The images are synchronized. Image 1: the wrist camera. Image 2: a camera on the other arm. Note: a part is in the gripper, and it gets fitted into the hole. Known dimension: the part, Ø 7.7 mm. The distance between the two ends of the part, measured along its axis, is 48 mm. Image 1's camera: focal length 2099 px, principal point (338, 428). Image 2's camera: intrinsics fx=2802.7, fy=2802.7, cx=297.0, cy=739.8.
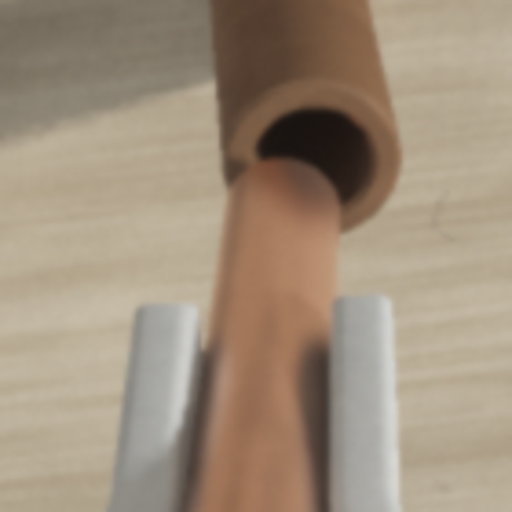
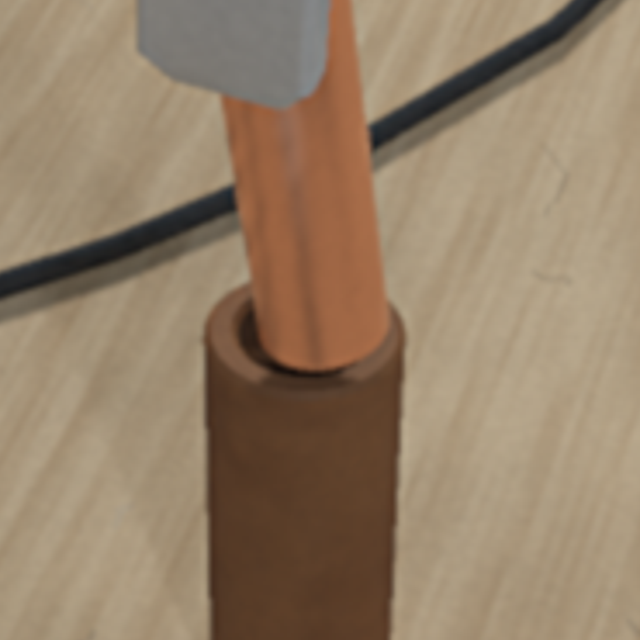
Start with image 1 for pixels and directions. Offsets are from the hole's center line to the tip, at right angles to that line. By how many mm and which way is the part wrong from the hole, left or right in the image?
2 mm left
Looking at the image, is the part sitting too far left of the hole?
Yes
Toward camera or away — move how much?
2 mm toward the camera.
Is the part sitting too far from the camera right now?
Yes
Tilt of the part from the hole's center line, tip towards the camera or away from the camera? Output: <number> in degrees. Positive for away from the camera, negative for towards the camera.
6
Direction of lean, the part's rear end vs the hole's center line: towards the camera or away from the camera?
Towards
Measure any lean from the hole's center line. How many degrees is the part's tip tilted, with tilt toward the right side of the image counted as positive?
5°
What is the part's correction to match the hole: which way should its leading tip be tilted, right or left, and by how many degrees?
Left, 5 degrees
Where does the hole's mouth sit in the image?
(312, 164)
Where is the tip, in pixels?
(282, 212)
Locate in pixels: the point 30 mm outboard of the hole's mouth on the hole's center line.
(350, 418)
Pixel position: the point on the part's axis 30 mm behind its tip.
(263, 437)
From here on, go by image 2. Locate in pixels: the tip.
(324, 324)
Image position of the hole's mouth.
(304, 329)
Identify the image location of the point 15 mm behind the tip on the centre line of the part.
(294, 118)
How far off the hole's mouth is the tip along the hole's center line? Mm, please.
3 mm
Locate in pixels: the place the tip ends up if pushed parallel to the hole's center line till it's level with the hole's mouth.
(323, 359)
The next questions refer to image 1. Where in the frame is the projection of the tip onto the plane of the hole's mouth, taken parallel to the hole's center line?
(279, 193)
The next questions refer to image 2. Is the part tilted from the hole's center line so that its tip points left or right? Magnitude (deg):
Right, 7 degrees
